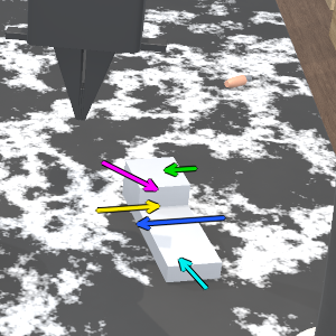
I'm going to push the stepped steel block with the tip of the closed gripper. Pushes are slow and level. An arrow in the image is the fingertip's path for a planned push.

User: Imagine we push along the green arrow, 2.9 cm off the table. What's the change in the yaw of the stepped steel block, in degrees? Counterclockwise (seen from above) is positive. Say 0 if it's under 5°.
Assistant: 10
